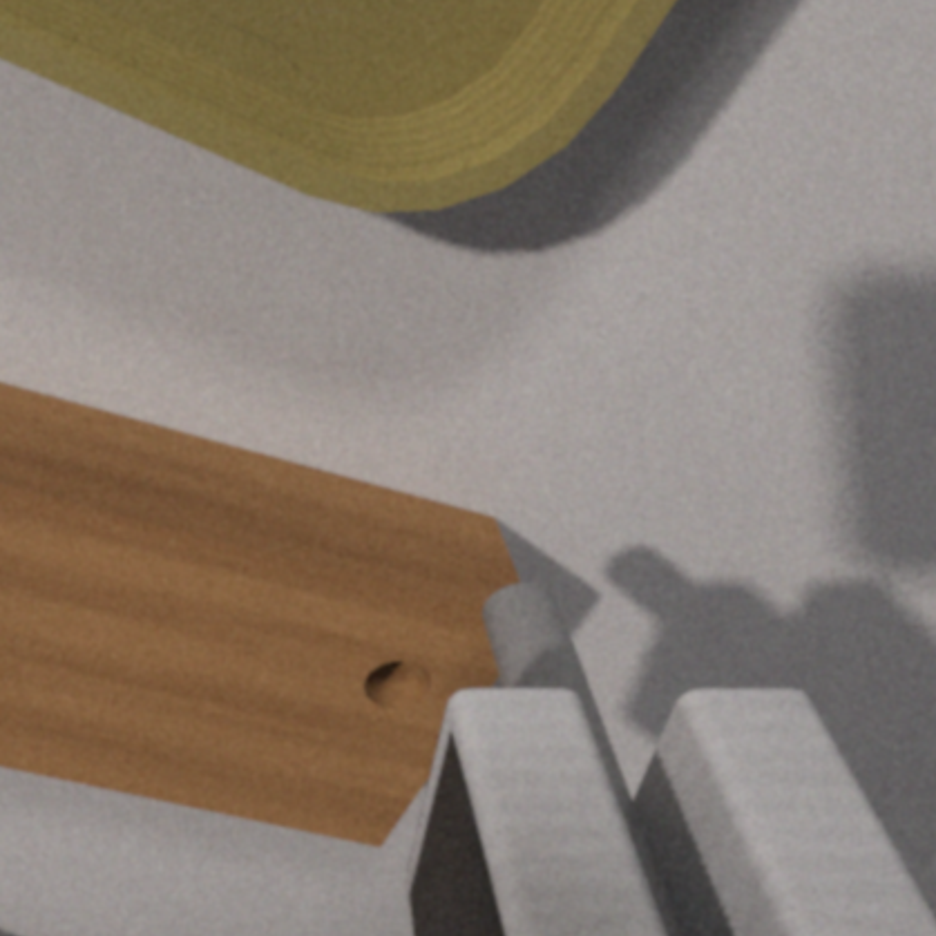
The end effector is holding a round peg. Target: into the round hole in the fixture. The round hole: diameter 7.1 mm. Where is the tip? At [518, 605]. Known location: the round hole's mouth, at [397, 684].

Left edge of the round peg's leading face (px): [486, 612]
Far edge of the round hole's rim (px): [405, 706]
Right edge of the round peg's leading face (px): [550, 597]
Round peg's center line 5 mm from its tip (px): [533, 649]
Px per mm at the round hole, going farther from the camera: 6.7
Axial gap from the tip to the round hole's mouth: 9.9 mm
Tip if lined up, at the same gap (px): [415, 760]

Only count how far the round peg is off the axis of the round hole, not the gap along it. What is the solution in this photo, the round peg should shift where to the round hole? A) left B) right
A

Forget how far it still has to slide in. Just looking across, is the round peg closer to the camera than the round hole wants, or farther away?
closer

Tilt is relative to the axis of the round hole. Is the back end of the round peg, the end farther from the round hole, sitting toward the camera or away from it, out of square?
Away from it
